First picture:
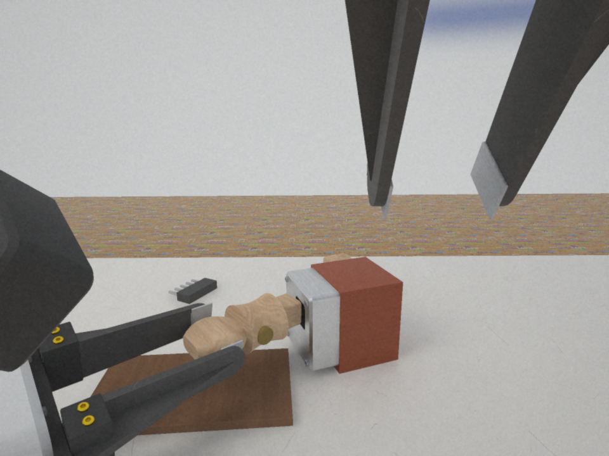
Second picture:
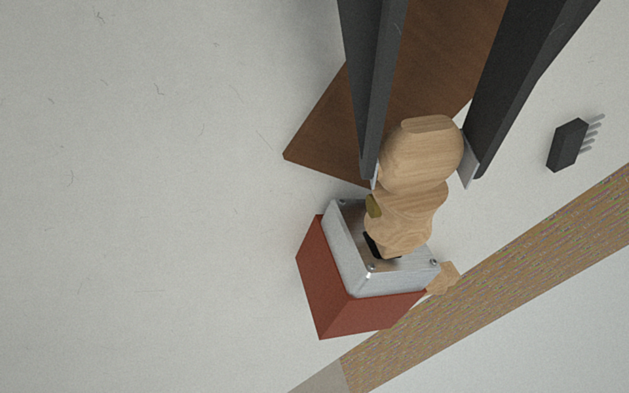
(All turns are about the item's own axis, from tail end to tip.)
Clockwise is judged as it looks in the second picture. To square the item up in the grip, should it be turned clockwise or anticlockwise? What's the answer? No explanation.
Clockwise
